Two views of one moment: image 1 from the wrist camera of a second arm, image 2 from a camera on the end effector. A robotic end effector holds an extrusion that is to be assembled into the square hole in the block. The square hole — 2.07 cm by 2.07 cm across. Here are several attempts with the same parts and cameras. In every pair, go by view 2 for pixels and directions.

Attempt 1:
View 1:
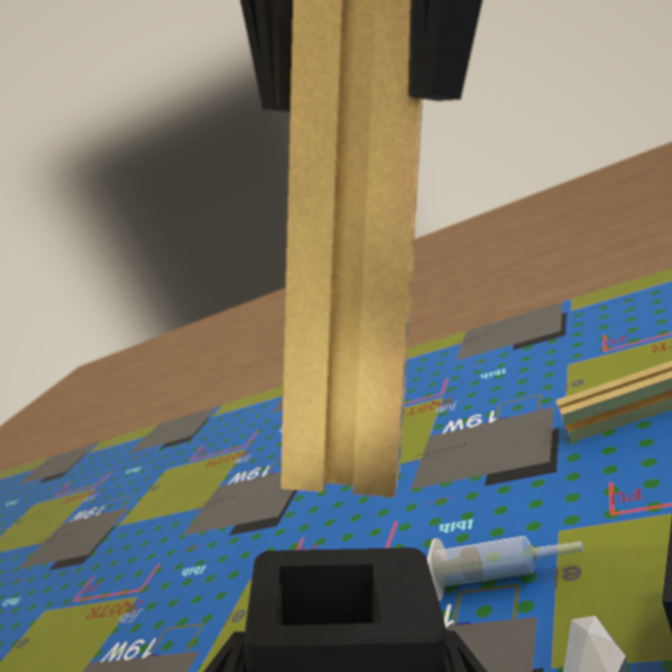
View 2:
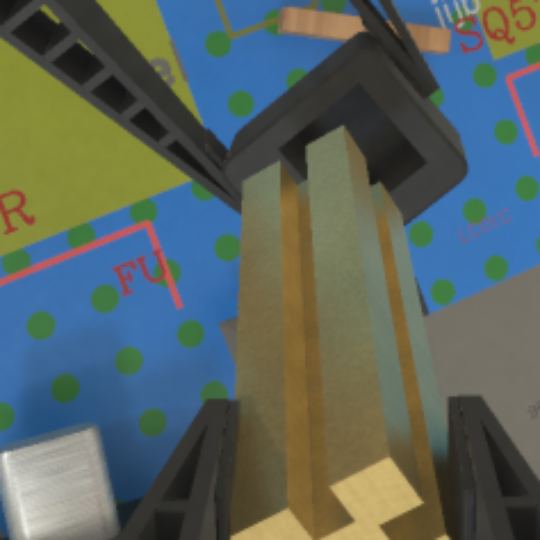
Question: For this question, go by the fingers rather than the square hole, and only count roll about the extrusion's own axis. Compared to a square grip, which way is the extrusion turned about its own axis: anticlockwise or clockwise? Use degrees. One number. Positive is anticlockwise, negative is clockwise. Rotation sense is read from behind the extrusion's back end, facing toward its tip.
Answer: 30
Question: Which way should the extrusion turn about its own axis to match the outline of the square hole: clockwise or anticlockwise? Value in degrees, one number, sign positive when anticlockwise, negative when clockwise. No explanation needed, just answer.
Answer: 10
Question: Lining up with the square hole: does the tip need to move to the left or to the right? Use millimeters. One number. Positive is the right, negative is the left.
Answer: 4.8
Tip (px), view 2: [322, 197]

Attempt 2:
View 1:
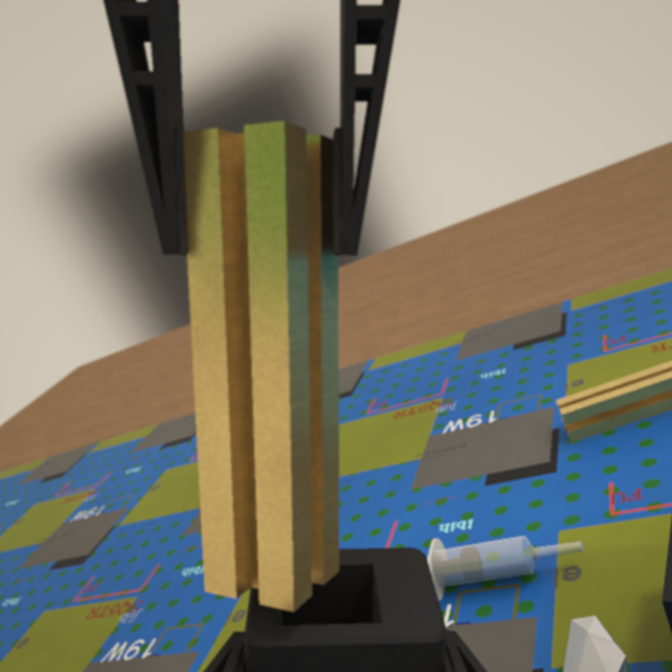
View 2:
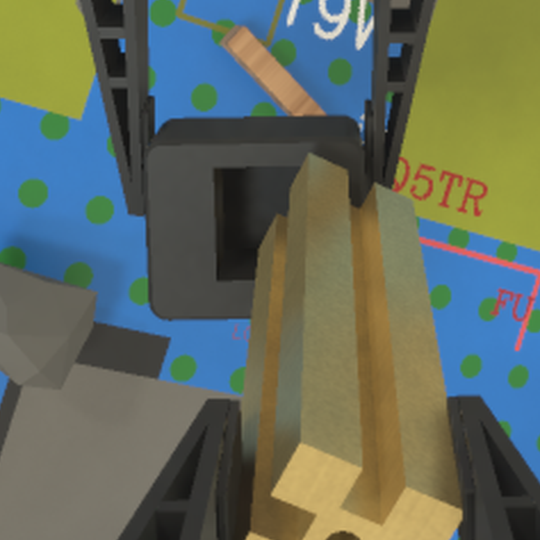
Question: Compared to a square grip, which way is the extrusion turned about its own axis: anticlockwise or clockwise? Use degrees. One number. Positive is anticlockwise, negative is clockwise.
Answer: -27
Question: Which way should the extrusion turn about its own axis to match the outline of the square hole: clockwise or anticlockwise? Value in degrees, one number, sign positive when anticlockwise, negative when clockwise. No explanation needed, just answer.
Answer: 27
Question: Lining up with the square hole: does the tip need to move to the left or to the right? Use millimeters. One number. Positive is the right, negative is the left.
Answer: -10.9
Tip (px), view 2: [335, 224]
